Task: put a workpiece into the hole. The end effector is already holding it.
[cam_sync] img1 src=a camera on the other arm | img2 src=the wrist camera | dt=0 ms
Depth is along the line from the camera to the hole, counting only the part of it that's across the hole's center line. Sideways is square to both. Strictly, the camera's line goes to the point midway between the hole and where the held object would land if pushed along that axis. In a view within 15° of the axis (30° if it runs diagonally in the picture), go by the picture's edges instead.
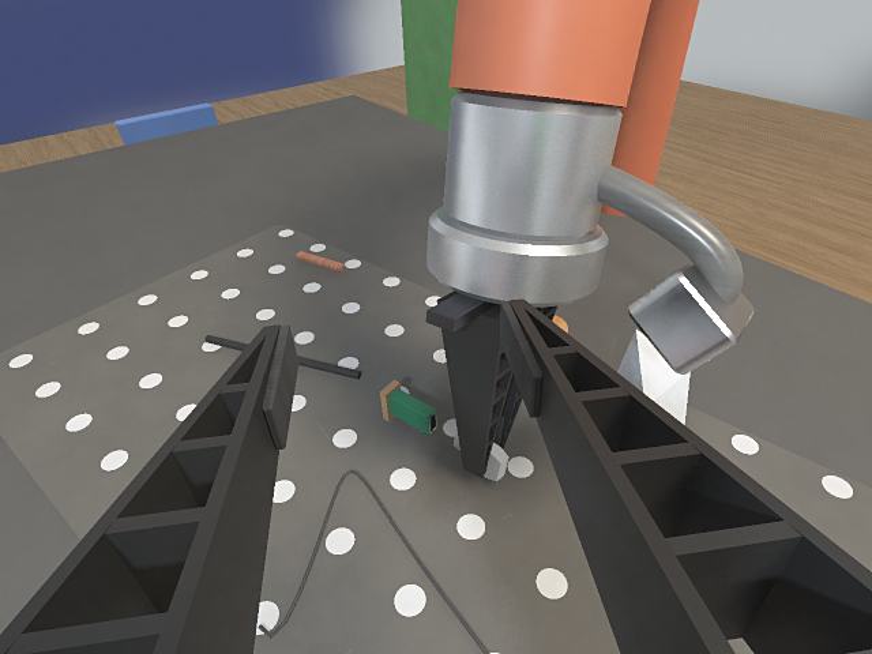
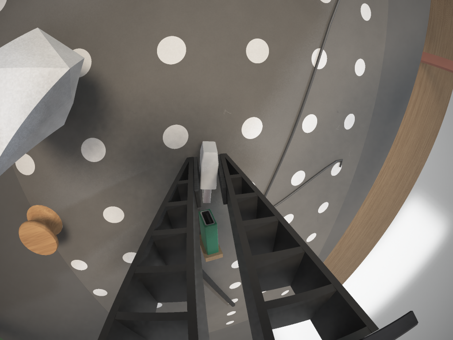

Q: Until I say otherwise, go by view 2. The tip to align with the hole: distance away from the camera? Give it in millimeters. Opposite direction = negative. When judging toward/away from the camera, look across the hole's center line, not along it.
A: 0
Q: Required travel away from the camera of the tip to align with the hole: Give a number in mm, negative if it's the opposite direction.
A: 0
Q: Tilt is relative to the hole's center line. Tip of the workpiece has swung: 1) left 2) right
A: 1
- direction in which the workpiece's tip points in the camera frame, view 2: [-0.11, 0.86, 0.49]
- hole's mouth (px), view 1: (433, 422)
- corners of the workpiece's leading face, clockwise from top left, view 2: (202, 191), (209, 191), (210, 203), (202, 203)
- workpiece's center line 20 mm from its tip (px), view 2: (208, 169)
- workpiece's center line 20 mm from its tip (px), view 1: (482, 455)
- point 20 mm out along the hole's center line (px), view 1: (460, 438)
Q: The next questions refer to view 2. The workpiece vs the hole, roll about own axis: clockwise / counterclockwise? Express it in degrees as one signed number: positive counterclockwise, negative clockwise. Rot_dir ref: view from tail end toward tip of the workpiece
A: -13.0
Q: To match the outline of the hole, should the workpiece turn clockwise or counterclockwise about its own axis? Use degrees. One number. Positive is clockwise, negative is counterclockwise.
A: -13.0
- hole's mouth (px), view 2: (207, 217)
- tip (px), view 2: (206, 197)
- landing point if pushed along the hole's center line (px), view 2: (207, 217)
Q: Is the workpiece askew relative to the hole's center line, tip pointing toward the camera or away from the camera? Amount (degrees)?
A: toward, 1.8°
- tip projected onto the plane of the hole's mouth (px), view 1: (432, 422)
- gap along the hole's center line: 18 mm
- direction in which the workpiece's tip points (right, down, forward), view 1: [-0.73, -0.44, 0.53]
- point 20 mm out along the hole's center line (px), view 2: (205, 194)
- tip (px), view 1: (456, 436)
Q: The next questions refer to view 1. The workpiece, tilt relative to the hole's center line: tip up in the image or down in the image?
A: up
